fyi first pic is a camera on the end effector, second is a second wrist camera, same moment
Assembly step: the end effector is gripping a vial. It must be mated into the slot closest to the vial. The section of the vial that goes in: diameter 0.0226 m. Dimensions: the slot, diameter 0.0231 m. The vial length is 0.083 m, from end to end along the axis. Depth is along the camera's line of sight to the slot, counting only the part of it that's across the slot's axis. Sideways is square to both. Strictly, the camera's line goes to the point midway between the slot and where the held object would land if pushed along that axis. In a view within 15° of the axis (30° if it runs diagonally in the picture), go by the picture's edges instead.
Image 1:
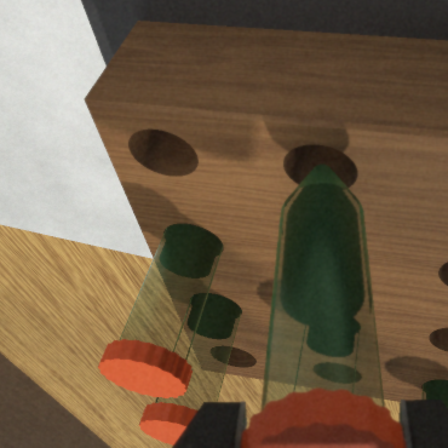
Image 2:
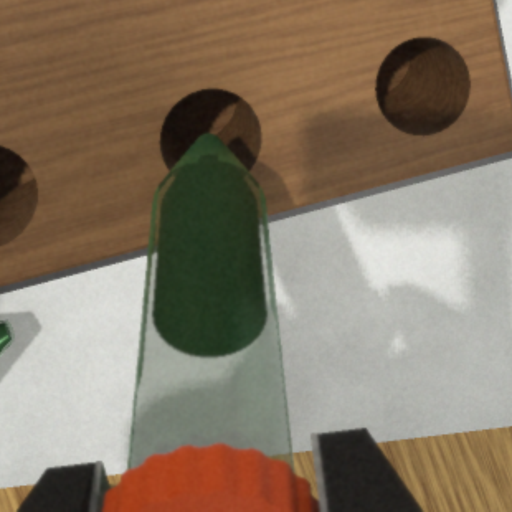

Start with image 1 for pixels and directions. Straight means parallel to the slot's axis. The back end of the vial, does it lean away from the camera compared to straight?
No
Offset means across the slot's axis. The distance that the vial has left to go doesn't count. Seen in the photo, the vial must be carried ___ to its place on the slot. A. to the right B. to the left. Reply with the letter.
B
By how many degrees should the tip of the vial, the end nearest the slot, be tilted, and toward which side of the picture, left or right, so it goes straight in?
7° to the right
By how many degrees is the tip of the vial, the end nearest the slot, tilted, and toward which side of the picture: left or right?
7° to the left
